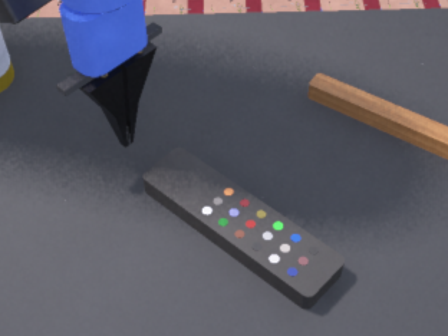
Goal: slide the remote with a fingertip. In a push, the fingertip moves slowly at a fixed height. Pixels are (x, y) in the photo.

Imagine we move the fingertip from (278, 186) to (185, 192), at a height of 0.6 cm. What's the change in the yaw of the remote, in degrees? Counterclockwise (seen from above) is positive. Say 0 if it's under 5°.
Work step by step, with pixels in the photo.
In the photo, it goes mostly left.
The center of mass is at (238, 222).
The push's line passes above the center of mass.
Pushing left, above the center of mass, turns it counterclockwise.
Answer: 19
